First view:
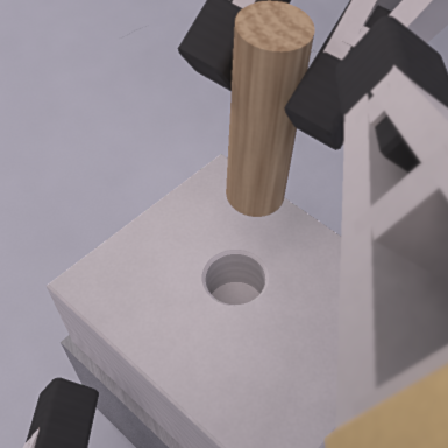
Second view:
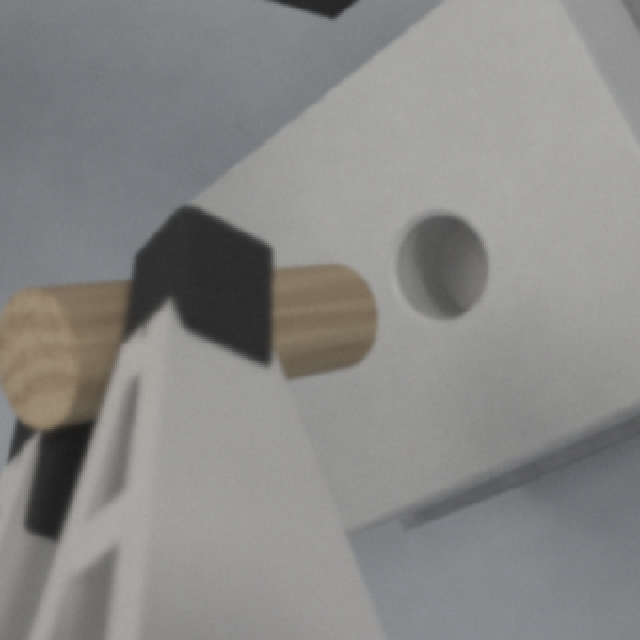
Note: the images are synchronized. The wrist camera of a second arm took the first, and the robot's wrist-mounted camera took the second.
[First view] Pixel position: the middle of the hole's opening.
[235, 276]
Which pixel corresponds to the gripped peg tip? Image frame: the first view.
[255, 193]
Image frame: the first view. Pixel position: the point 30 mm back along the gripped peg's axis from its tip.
[269, 75]
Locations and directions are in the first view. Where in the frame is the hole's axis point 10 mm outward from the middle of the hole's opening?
[235, 251]
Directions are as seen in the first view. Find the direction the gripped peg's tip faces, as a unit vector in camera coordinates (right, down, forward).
[-0.10, 0.56, 0.82]
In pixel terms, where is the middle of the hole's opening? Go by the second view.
[437, 267]
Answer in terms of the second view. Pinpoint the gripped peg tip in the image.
[335, 316]
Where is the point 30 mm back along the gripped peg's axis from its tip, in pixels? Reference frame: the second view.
[123, 346]
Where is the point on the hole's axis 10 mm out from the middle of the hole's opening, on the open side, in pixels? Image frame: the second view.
[395, 269]
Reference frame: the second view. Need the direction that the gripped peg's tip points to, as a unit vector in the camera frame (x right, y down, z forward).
[0.66, -0.05, 0.75]
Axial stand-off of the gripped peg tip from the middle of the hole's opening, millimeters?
25.2 mm
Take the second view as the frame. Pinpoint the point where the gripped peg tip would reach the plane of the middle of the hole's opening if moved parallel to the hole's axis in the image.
[450, 306]
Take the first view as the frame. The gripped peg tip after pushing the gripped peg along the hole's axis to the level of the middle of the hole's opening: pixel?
[252, 264]
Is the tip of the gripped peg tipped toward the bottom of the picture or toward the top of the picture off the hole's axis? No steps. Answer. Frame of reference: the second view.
Up
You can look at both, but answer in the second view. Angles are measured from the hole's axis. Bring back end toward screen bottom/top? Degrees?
Toward screen top, 2°
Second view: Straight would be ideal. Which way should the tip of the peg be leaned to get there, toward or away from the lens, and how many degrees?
Away from the lens, 3°
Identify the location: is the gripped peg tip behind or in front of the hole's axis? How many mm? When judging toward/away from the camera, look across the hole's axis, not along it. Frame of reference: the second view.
In front, 1.6 mm
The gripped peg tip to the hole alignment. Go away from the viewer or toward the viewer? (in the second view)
Away
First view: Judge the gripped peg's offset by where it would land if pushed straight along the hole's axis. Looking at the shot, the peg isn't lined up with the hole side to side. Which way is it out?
Right
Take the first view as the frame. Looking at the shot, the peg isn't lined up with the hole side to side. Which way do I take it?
Left
